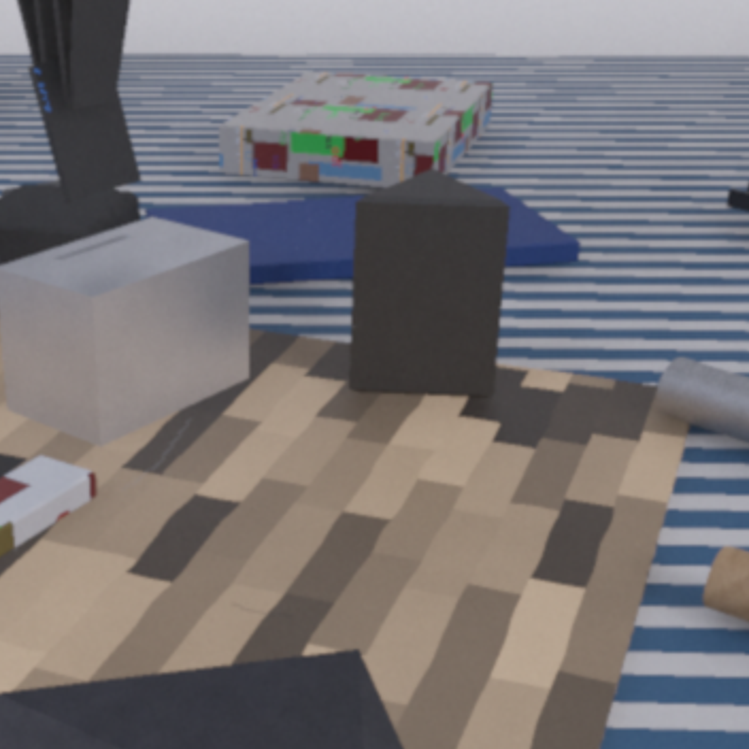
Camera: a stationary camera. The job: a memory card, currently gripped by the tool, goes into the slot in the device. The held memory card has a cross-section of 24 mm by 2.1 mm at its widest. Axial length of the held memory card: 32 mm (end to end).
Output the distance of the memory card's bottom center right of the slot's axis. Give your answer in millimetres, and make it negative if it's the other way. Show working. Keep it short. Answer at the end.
Bottom at (104, 191), slot at (94, 247)
Gap along the axis ≈ 12.3 mm
Pushed straight in, it lands at (106, 240)
Its miss has a component of 13.0 px right
Scale that way ≈ 4.1 px/mm
Offset = 13.0 / 4.1 = 3.2 mm
So: +3.2

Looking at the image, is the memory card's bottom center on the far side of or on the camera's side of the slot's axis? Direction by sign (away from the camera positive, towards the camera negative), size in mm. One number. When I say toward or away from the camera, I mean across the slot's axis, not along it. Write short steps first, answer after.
Bottom at (104, 191), slot at (94, 247)
Gap along the axis ≈ 12.3 mm
Pushed straight in, it lands at (106, 240)
Its miss has a component of 5.6 px away from the camera
Scale that way ≈ 1.22 px/mm
Offset = 5.6 / 1.22 = 4.6 mm
So: +4.6

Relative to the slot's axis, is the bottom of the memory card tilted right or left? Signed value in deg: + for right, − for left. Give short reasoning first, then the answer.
Bottom at (104, 191)
20 mm back along its center line: (82, 108)
If it were straight, that would be at (100, 108)
The difference has a component of 18.2 px left
At about 4.23 px/mm, that's 18.2 / 4.23 = 4.3 mm
Its rear end leans asin(4.3 / 20) = 12° that way, so its bottom points right
So: +12

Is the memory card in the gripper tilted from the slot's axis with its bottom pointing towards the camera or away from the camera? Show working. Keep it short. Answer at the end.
If it were straight, the memory card would be seen about 75° from end-on
It's seen about 88° from end-on
Its rear end leans 88 - 75 = 13° away from the camera, so its bottom points towards the camera
So: towards

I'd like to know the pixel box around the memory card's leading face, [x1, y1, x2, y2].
[65, 180, 141, 203]

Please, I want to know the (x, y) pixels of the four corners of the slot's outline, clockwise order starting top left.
(53, 258), (125, 234), (133, 236), (60, 260)

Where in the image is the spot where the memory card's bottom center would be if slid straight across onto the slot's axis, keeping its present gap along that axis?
(91, 197)

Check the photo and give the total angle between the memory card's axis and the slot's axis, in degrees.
18 deg
